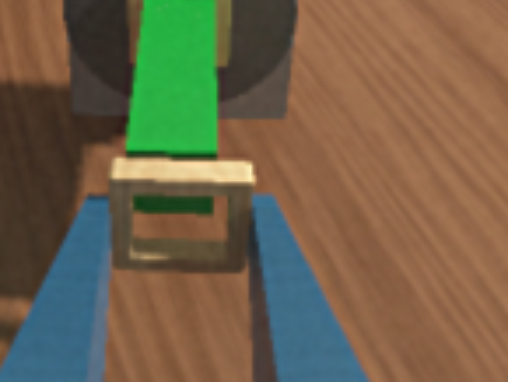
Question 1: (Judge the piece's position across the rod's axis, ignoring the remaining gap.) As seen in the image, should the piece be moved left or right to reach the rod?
Left
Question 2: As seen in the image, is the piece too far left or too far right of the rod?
Too far right
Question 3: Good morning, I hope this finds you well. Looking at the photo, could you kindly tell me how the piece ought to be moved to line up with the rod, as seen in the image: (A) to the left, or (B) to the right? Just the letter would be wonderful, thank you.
A
